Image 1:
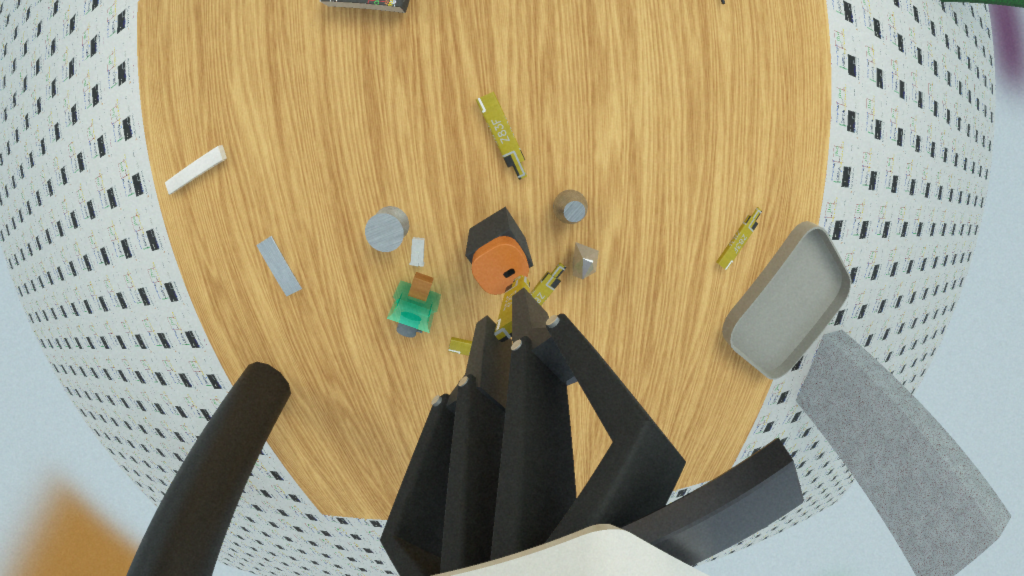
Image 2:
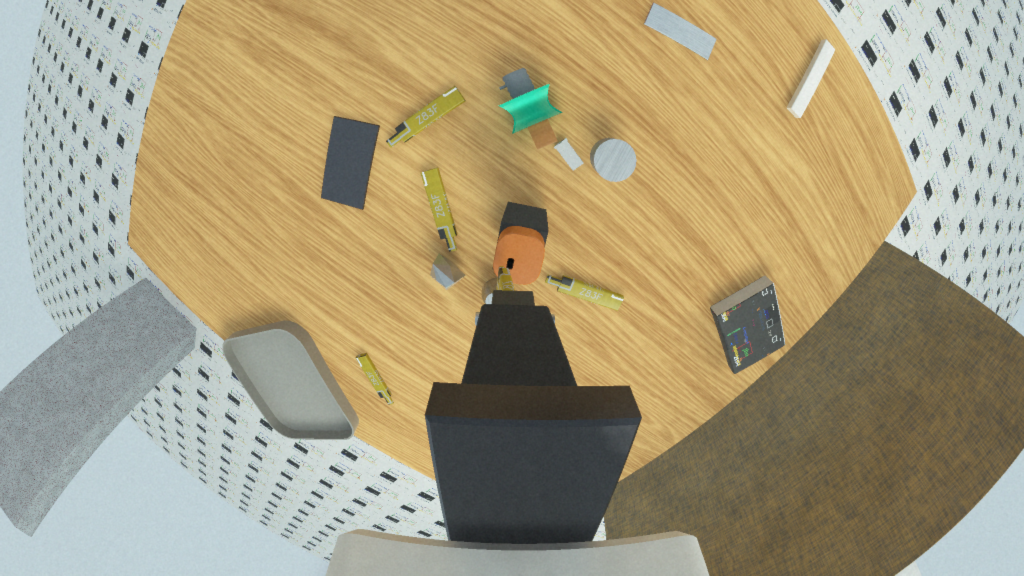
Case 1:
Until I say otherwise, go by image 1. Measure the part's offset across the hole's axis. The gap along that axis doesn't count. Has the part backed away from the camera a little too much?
Yes
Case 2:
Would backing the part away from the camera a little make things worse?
Yes
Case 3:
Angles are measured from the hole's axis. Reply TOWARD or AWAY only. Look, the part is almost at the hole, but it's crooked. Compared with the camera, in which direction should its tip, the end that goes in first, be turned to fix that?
TOWARD
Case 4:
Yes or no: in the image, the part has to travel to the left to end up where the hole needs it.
Yes
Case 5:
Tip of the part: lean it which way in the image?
Left
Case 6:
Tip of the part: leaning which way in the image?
Right
